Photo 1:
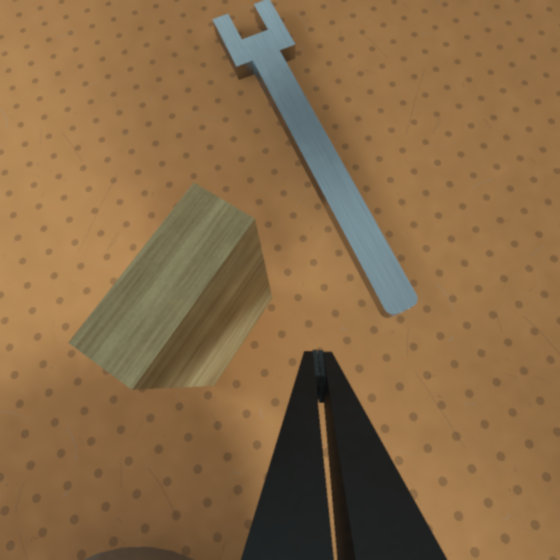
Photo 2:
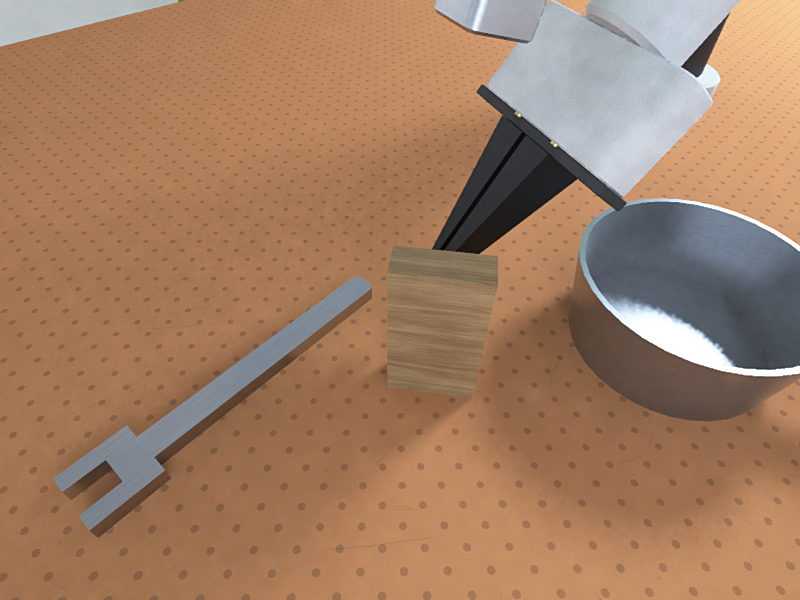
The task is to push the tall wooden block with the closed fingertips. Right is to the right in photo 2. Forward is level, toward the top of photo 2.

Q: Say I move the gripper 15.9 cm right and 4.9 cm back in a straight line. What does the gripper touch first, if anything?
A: The pan
